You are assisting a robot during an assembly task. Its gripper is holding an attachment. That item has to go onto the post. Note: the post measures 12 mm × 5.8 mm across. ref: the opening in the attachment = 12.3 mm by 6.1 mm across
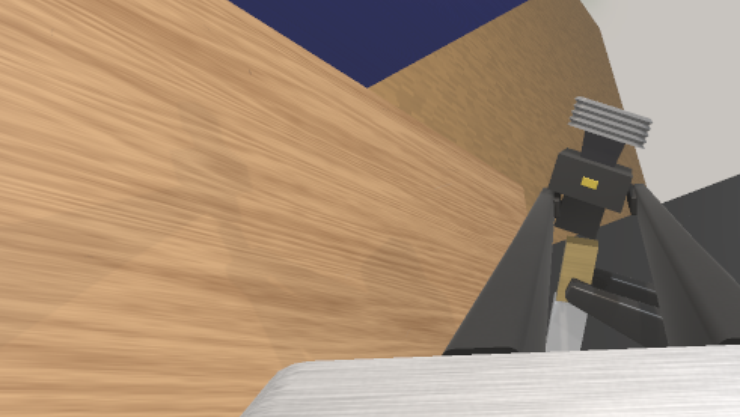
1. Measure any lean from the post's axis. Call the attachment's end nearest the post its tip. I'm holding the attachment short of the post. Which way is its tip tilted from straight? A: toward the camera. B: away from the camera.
A
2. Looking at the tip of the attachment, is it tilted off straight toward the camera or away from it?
Toward
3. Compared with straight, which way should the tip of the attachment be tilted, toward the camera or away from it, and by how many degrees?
Away from the camera, 9.7°
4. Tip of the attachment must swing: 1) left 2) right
2
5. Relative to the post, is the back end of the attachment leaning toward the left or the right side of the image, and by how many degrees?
Toward the right side, 7.0 degrees
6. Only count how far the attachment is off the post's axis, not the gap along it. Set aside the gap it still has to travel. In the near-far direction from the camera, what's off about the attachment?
It's too far from the camera.
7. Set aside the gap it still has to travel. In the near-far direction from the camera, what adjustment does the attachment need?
Move it nearer the camera.
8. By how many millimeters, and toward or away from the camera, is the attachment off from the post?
2.0 mm away from the camera.
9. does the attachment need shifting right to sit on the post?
yes
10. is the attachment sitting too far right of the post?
no
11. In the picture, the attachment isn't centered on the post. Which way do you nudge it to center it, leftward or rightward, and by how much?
Rightward, 3.4 mm
